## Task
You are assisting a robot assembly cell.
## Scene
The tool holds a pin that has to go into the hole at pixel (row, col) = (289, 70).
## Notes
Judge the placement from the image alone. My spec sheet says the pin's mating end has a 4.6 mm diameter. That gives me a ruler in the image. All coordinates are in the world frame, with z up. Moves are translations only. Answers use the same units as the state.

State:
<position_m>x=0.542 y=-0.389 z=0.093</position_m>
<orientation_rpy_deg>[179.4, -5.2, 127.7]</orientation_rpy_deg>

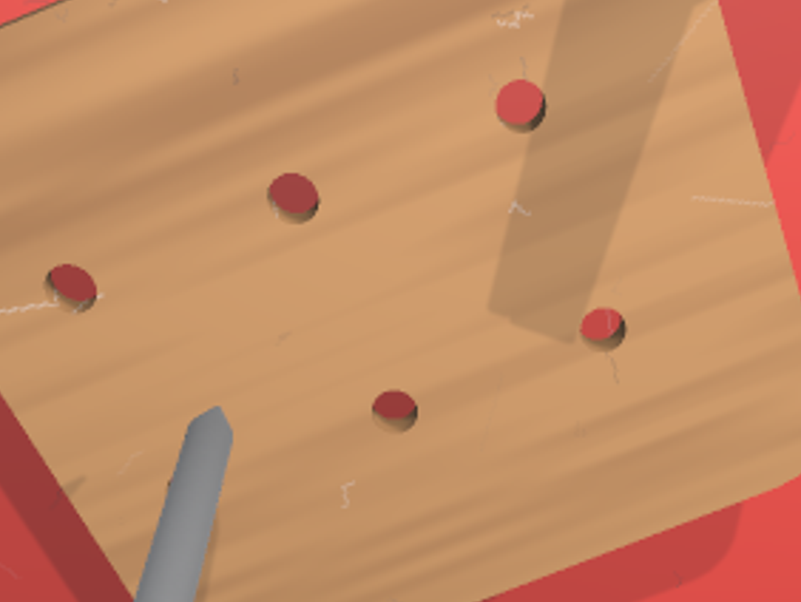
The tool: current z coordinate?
0.093
